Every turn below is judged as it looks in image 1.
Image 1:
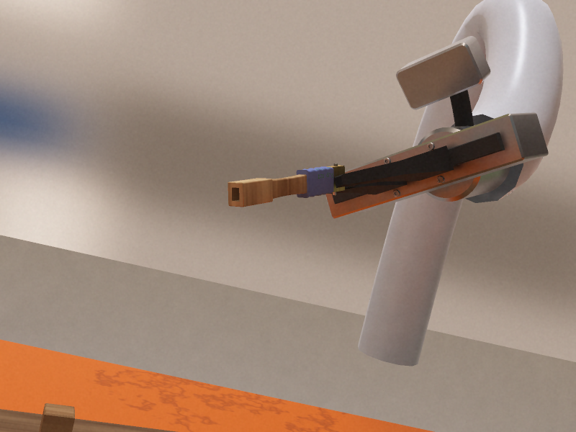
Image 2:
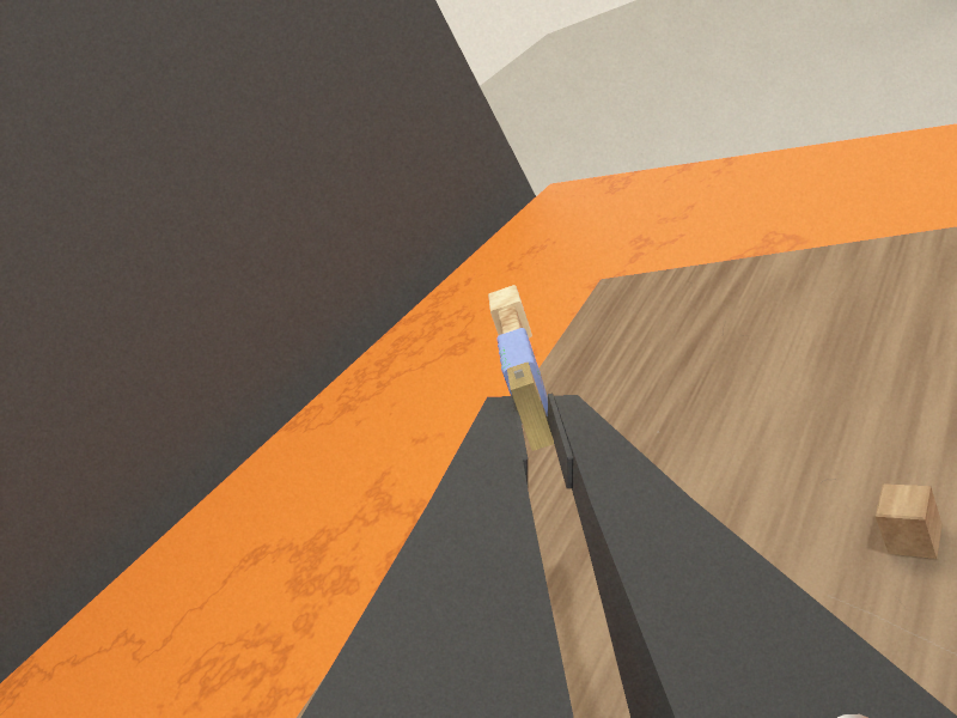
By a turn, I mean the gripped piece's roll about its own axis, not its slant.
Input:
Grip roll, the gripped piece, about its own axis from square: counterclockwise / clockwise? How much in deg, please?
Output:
clockwise, 18°
